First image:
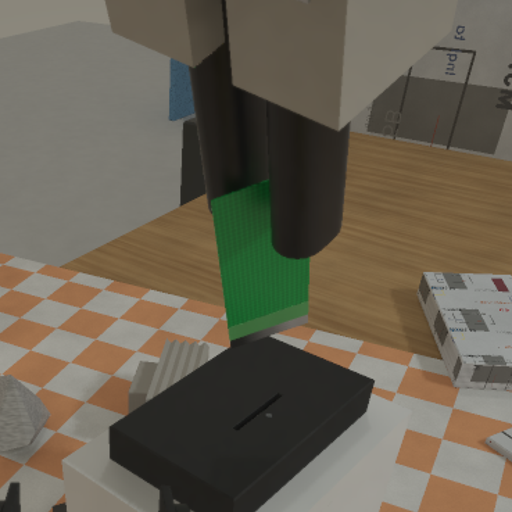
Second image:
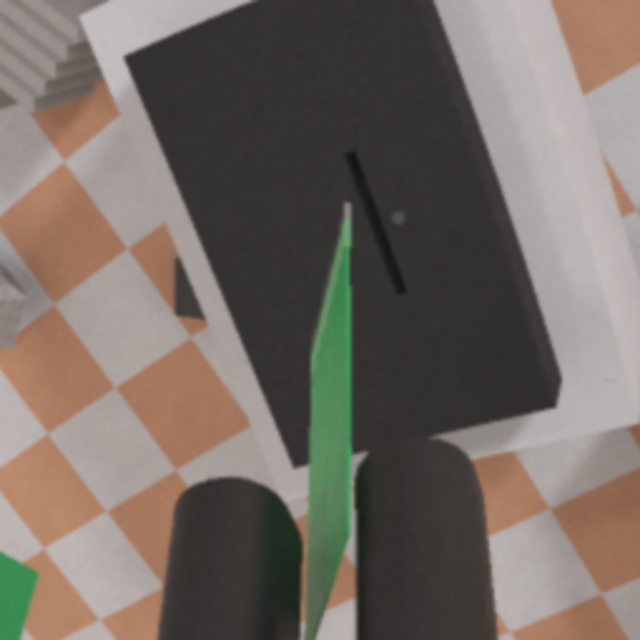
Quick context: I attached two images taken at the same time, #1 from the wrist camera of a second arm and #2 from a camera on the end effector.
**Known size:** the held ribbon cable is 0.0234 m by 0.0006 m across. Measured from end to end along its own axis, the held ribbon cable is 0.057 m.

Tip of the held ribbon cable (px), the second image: [330, 272]
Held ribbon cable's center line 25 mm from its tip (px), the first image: [266, 278]
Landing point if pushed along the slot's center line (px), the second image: [375, 224]
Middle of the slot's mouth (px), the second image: [375, 224]
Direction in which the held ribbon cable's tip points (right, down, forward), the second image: [0.03, -0.77, 0.64]
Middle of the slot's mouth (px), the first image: [258, 410]
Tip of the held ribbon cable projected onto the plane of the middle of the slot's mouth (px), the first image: [258, 411]
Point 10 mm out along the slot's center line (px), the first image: [261, 385]
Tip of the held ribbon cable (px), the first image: [268, 335]
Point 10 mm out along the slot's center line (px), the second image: [361, 239]
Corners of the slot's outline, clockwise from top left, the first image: [232, 427], [277, 393], [282, 395], [237, 430]
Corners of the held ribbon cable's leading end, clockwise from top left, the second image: [344, 204], [348, 205], [317, 335], [312, 334]
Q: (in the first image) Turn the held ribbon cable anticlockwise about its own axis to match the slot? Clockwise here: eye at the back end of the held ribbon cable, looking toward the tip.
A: Yes
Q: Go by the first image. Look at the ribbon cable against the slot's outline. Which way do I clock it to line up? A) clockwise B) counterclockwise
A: B
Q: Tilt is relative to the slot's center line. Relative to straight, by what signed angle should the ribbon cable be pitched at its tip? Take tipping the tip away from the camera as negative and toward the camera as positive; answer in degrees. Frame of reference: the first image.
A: +23°
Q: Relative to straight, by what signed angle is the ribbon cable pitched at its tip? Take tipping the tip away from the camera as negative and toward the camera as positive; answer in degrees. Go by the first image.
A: -23°
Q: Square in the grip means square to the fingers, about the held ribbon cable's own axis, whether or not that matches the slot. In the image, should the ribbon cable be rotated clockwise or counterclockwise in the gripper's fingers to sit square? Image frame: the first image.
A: counterclockwise
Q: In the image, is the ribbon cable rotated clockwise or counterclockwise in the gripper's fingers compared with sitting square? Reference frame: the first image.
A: clockwise
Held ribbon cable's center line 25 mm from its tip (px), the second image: [328, 394]
